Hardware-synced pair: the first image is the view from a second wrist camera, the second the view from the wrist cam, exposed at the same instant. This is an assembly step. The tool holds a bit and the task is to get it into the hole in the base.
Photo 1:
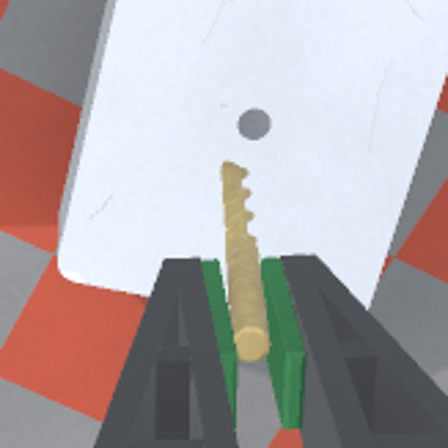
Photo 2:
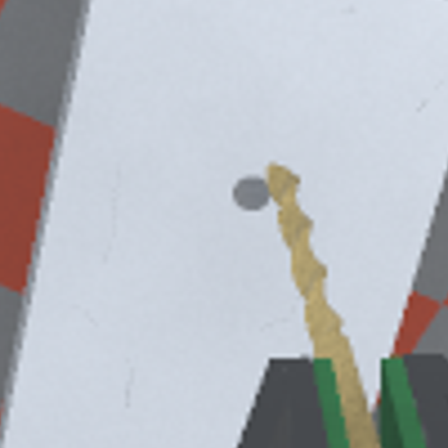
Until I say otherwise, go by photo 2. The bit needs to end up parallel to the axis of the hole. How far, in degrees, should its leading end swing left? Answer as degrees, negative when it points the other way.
-2

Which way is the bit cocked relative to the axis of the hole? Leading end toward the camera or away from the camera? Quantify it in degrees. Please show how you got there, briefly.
If it were straight, the bit would be seen about 24° from end-on
It's seen about 31° from end-on
Its tail end leans 31 - 24 = 7° away from the camera, so its leading end points toward the camera
Answer: Toward, 7°

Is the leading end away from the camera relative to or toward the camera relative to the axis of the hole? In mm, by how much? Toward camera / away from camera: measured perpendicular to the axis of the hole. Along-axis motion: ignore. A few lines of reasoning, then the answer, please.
Photo 2: leading end at (281, 172), hole at (252, 193)
Photo 1: leading end at (234, 169), hole at (254, 124)
Let g be the gap along the axis, d the offset away from photo 2's camera, and s the offset to the right in photo 2
s ≈ 3.7 mm
In photo 2 it looks -1.7 mm out along the axis: 0.42 g + 0.91 d - 0.02 s = -1.7
In photo 1 it looks 5.0 mm out along the axis: 0.36 g - 0.93 d - 0.08 s = 5.0
Solving: g = 4.6 mm, d = -3.9 mm
Answer: Toward, 3.9 mm
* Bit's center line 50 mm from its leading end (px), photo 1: (247, 305)
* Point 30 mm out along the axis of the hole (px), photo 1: (278, 216)
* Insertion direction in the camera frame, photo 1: [0.03, -0.45, 0.89]
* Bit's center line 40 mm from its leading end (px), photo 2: (342, 385)
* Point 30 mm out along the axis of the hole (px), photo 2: (274, 316)
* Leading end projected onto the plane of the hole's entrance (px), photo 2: (277, 156)
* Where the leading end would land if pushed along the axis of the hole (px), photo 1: (231, 156)
